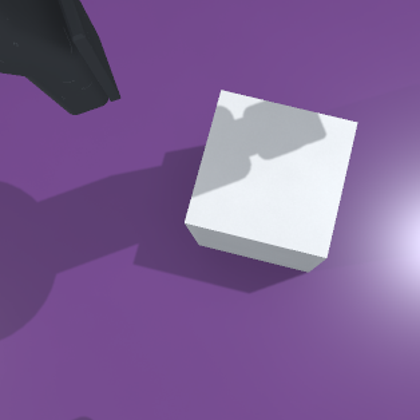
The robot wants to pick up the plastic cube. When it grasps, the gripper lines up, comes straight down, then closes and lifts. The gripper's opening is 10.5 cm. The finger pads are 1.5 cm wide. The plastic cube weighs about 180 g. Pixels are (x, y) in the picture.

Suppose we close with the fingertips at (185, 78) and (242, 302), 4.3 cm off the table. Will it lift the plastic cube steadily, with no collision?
No.
